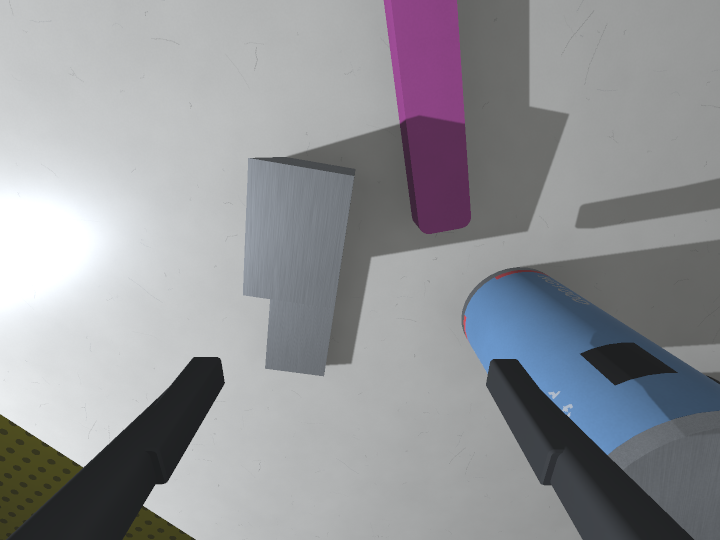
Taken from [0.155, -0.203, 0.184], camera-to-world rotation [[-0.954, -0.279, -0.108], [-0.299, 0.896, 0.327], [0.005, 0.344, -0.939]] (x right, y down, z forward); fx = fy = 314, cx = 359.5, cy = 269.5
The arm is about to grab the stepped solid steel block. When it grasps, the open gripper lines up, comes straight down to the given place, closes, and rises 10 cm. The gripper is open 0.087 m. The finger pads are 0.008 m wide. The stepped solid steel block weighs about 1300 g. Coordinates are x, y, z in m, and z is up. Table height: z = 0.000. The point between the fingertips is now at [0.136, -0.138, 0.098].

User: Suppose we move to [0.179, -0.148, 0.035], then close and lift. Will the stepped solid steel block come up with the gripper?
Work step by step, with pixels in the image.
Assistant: Open fingertips: [191, 251] and [368, 252]
Their height above the table: 0.035 m
Way in: clear.
The fingers overlap it by 0.027 m from their tips.
Width at the pads: 0.039 m
Once gripped, the pads press on it about 5° from head-on.
Weight: about 1300 g
Center of mass: [305, 247], 0.001 m horizontally from the middle of where it's gripped
The pads can hold that.
Answer: Yes.
